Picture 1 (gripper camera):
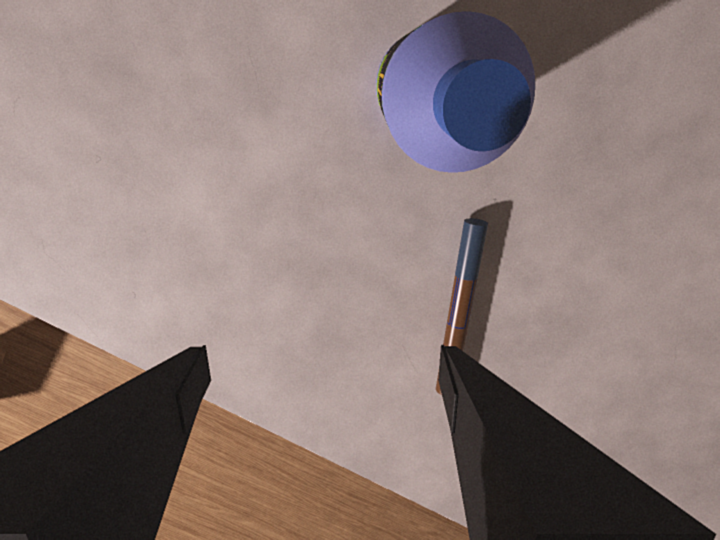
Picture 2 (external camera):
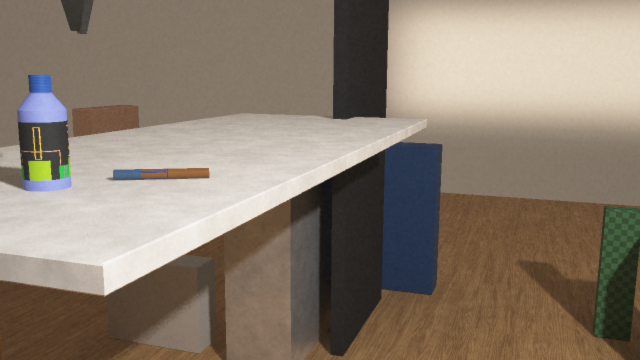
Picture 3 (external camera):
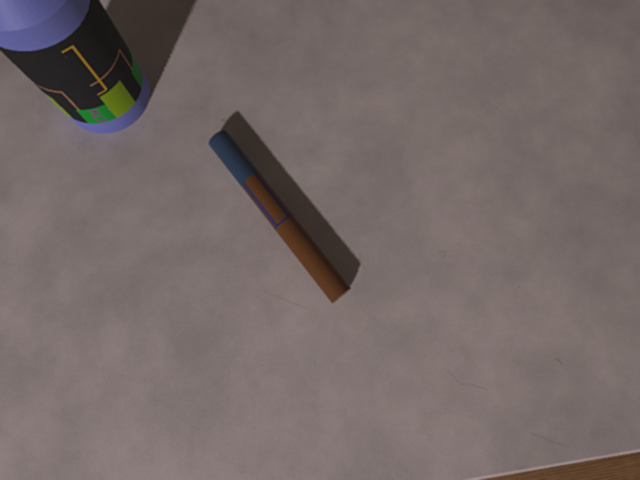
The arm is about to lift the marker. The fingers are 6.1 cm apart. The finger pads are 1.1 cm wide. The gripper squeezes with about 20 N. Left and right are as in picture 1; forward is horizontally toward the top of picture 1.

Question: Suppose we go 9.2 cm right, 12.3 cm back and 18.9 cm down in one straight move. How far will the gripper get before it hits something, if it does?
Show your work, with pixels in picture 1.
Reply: Path of the gripper's tip: [324, 362] to [473, 354]
Height above the table: 21.0 cm to 2.1 cm
Nothing is in the way.
Answer: All the way
